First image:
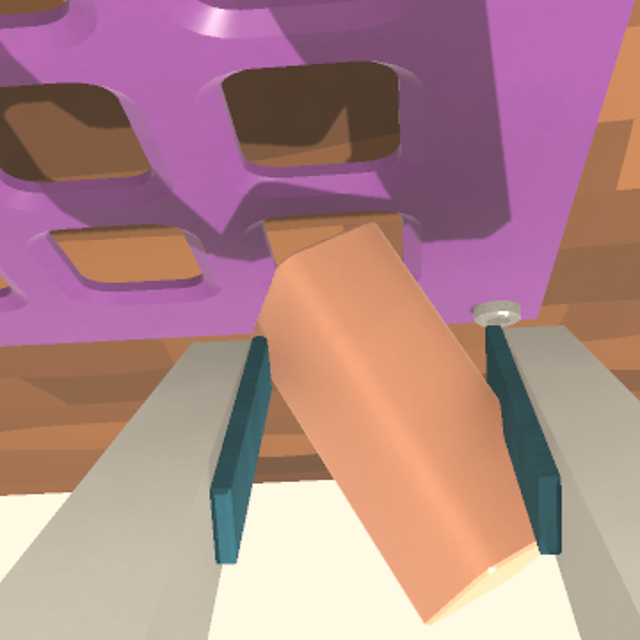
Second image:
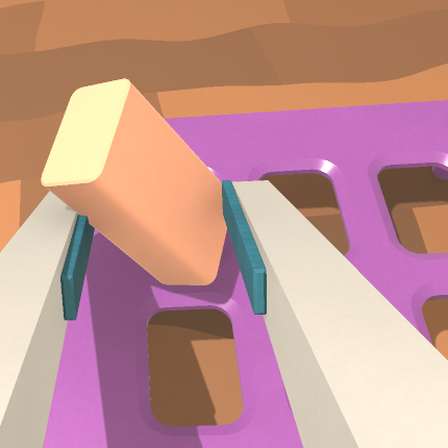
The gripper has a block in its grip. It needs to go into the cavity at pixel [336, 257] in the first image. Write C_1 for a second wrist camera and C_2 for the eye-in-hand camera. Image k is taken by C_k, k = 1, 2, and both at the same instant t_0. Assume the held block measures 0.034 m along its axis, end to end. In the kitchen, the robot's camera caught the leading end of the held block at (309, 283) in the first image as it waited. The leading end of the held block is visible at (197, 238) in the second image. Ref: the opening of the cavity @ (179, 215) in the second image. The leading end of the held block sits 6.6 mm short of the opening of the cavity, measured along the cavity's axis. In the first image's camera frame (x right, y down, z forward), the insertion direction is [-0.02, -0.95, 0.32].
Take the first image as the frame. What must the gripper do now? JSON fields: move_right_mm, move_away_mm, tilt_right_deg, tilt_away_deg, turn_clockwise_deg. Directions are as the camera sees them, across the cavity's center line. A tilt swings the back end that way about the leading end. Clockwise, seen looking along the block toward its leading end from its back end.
{"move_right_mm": 3.0, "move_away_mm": 10.1, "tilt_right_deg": -30, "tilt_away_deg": 3, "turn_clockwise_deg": -20}
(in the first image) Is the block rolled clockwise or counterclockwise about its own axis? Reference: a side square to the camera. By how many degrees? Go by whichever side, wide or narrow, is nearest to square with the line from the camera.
27° clockwise
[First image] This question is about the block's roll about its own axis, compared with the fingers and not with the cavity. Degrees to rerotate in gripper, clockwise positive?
-19°
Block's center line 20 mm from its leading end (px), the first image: (416, 447)
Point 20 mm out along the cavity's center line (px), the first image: (342, 433)
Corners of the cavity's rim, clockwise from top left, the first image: (258, 224), (402, 216), (404, 285), (279, 292)
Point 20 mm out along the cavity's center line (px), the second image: (178, 146)
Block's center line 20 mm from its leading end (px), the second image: (136, 180)
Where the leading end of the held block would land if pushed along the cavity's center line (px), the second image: (196, 259)
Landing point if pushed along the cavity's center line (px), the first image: (307, 223)
